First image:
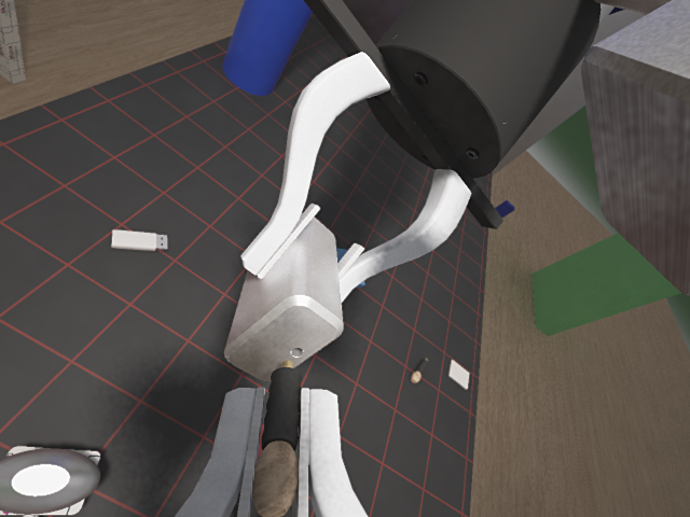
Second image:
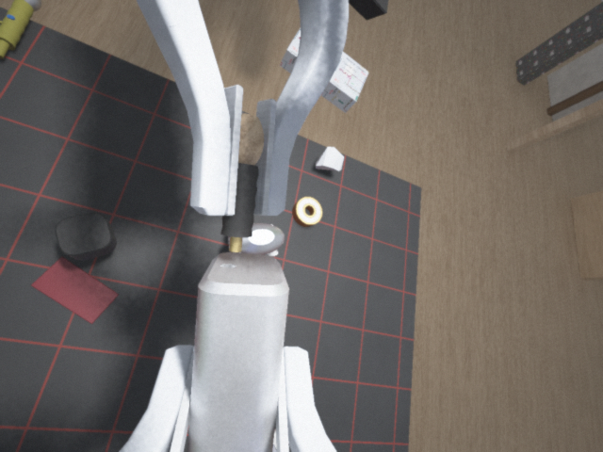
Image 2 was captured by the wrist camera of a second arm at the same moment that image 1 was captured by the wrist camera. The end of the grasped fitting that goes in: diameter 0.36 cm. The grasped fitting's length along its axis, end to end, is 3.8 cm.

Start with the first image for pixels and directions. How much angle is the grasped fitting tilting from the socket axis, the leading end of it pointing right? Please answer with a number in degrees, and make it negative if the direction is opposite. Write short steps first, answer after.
Leading end at (287, 364)
30 mm back along its center line: (276, 469)
If it were straight, that would be at (278, 469)
The difference has a component of 2.1 px left
At about 4.39 px/mm, that's 2.1 / 4.39 = 0.5 mm
Its back end leans asin(0.5 / 30) = 1° that way, so its leading end points right
=> 1
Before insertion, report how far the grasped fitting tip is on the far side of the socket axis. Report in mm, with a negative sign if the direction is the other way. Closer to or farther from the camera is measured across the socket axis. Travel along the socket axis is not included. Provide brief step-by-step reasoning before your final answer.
The first image: leading end at (287, 364), socket at (297, 352)
The second image: leading end at (235, 251), socket at (228, 265)
Let g be the gap along the axis, d the offset away from the first image's camera, and s the offset to the right in the first image
s ≈ -2.6 mm
In the first image it looks 3.5 mm out along the axis: 0.76 g + 0.65 d + 0.01 s = 3.5
In the second image it looks 4.4 mm out along the axis: 0.97 g + 0.21 d - 0.15 s = 4.4
Solving: g = 4.0 mm, d = 0.8 mm
=> 0.8
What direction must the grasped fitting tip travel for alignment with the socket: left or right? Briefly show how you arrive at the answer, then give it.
Leading end at (287, 364), socket at (297, 352)
Gap along the axis ≈ 4.0 mm
Pushed straight in, it lands at (288, 353)
Its miss has a component of 8.3 px left
Scale that way ≈ 3.21 px/mm
Offset = 8.3 / 3.21 = 2.6 mm
=> right
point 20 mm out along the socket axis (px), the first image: (293, 411)
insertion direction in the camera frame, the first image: [-0.07, -0.55, 0.83]
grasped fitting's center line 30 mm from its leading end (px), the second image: (245, 147)
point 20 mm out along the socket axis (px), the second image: (233, 196)
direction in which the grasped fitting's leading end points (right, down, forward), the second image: [-0.11, 0.99, 0.10]
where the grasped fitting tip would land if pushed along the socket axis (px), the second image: (234, 264)
